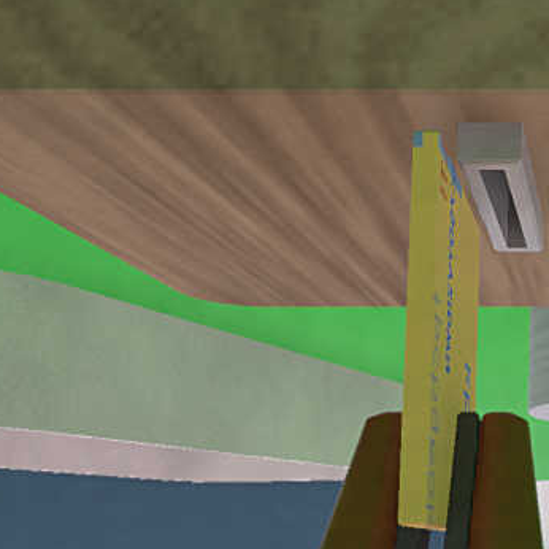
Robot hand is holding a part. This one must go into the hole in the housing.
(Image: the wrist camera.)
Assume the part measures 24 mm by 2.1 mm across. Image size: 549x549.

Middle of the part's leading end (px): (451, 186)
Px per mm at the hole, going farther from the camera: 3.1
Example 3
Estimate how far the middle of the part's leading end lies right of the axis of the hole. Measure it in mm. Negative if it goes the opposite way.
-5.5
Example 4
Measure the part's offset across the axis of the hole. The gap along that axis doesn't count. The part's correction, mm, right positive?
5.5 mm
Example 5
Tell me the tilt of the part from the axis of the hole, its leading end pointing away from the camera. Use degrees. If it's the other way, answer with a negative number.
1.1
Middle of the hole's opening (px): (506, 213)
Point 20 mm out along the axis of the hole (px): (502, 398)
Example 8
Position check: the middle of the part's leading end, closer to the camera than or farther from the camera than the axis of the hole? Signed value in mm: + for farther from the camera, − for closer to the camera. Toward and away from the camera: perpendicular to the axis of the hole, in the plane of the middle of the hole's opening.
-11.0
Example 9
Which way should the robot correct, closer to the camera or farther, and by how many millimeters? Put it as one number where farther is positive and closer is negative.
+11.0 mm
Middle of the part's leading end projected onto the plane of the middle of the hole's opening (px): (451, 171)
